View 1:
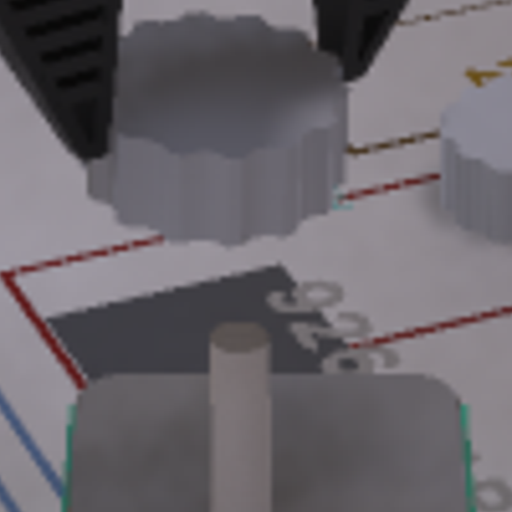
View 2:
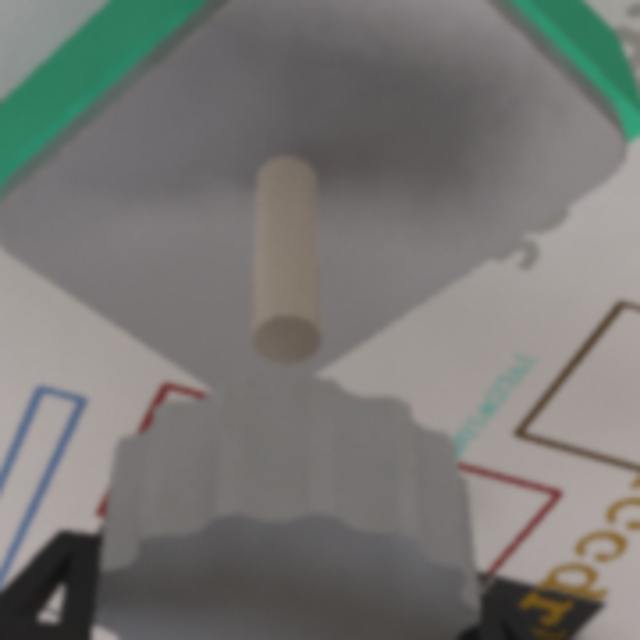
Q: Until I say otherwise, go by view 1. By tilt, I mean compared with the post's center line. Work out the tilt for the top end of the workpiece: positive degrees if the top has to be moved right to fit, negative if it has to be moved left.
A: -2°

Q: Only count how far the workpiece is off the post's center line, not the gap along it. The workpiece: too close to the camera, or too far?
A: Too far

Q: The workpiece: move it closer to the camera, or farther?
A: Closer

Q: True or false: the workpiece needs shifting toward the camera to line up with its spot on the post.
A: True

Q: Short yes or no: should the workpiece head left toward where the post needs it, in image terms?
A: No

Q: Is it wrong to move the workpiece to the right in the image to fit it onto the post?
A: No

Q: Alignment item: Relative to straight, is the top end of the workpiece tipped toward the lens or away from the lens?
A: The top end is tipped 4° toward the lens.
